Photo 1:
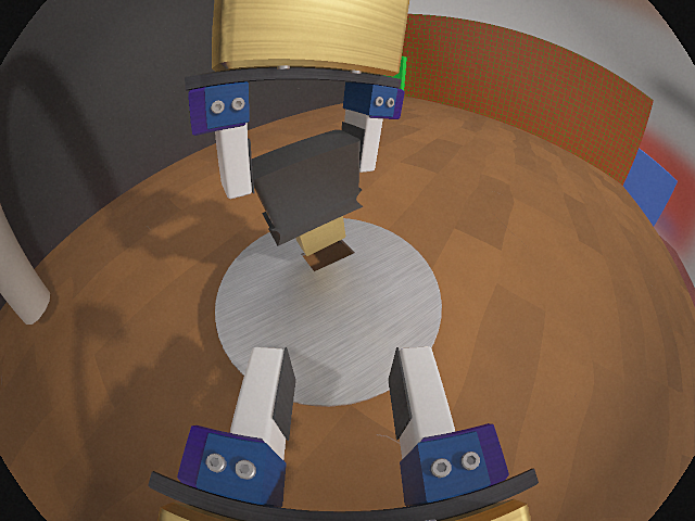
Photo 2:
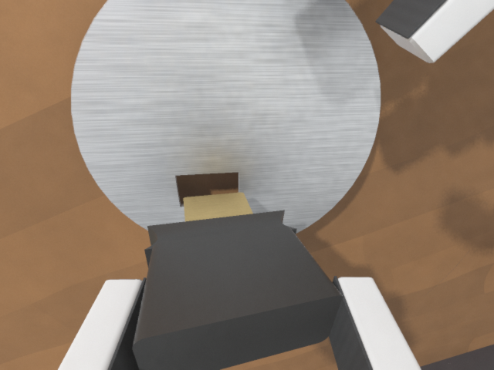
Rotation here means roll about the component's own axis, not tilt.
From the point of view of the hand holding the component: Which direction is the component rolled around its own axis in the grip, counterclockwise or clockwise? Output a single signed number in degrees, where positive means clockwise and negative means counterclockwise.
3
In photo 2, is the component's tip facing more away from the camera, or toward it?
Away
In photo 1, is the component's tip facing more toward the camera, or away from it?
Away
